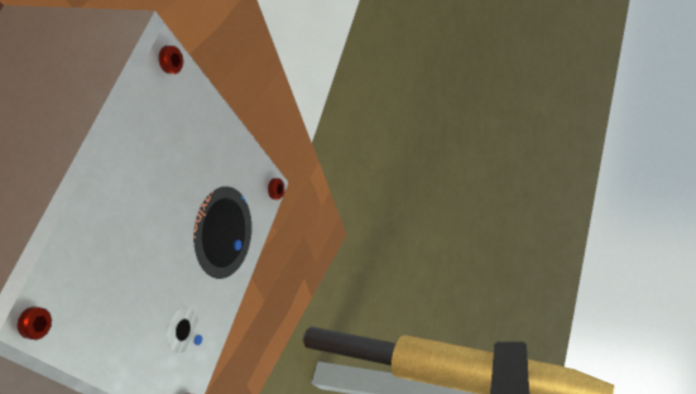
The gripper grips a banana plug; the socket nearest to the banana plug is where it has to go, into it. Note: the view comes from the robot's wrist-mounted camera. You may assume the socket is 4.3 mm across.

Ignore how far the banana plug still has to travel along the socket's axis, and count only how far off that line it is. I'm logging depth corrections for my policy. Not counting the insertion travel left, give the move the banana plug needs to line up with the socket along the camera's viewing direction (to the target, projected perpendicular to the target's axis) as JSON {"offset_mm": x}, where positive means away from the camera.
{"offset_mm": -1}
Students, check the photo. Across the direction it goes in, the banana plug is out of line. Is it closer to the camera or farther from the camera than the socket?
Farther
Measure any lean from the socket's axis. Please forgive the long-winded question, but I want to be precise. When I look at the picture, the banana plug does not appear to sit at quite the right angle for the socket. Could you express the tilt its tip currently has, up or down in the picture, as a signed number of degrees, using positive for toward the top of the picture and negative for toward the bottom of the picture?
+3°
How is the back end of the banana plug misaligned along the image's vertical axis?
Tilted down
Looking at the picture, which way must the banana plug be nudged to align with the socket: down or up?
Down
